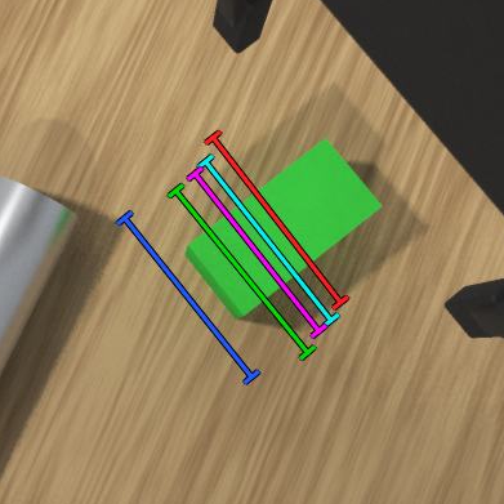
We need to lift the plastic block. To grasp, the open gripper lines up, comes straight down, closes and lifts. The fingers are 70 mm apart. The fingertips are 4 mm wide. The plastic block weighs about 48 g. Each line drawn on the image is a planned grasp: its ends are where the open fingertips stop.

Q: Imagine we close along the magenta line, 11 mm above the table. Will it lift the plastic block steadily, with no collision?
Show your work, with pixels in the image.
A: Open fingertips: [195, 173] and [318, 331]
Way in: clear.
The fingers overlap it by 20 mm from their tips.
Width at the pads: 28 mm
Once gripped, the pads press on it head-on.
Weight: about 48 g
Center of mass: [279, 231], 10 mm horizontally from the middle of where it's gripped
The pads can hold that.
Answer: Yes.
